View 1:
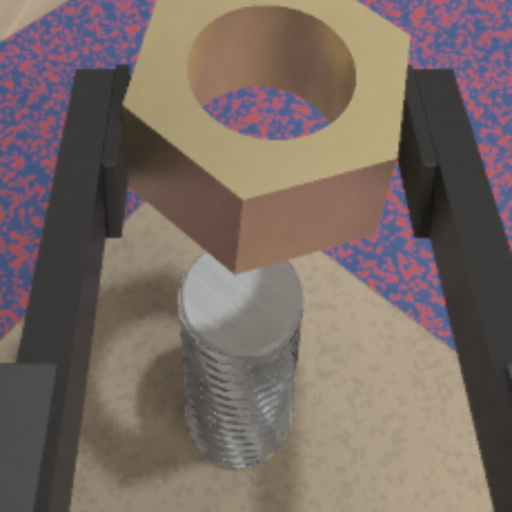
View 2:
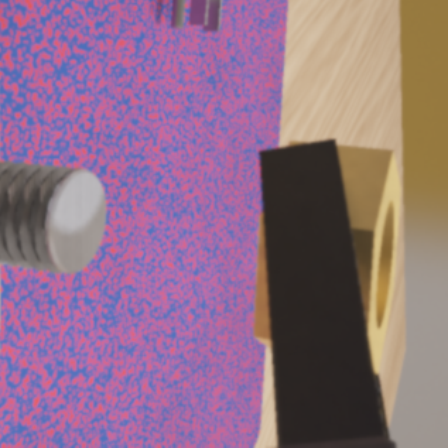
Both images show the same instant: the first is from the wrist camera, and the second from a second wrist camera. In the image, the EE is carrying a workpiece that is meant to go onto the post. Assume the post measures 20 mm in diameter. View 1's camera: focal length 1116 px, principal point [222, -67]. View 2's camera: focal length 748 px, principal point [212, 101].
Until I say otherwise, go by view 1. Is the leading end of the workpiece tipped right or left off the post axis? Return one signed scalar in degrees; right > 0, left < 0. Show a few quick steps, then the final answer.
Leading end at [261, 149]
10 mm back along its center line: [267, 103]
If it were straight, that would be at [263, 104]
The difference has a component of 3.7 px right
At about 8.02 px/mm, that's 3.7 / 8.02 = 0.5 mm
Its tail end leans asin(0.5 / 10) = 3° that way, so its leading end points left
=> -3

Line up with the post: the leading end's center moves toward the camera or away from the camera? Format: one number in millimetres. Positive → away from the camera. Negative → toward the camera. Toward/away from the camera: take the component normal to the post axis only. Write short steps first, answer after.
View 1: leading end at [261, 149], post at [241, 294]
View 2: leading end at [283, 248], post at [81, 221]
Let g be the gap along the axis, d the offset away from view 1's camera, and s the offset to the right in view 1
s ≈ 2.1 mm
In view 1 it looks 18.2 mm out along the axis: 0.45 g + 0.89 d - 0.01 s = 18.2
In view 2 it looks 33.9 mm out along the axis: 0.86 g + 0.3 d + 0.42 s = 33.9
Solving: g = 37.9 mm, d = 1.3 mm
=> -1.3
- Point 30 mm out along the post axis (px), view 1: [244, 189]
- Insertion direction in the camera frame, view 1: [0.00, 0.70, 0.71]
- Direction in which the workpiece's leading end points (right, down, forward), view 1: [-0.05, 0.71, 0.71]
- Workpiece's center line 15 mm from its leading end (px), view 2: [373, 262]
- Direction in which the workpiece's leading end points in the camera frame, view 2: [-0.94, -0.07, 0.34]
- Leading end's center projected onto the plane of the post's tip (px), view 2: [87, 224]
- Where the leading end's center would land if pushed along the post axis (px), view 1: [255, 288]

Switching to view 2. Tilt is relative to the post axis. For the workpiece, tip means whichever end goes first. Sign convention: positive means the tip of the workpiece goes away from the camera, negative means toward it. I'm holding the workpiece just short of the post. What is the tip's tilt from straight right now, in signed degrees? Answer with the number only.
-2

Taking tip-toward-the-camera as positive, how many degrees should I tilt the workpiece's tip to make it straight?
-2 degrees

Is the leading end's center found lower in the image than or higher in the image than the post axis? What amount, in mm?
Lower, 0.3 mm
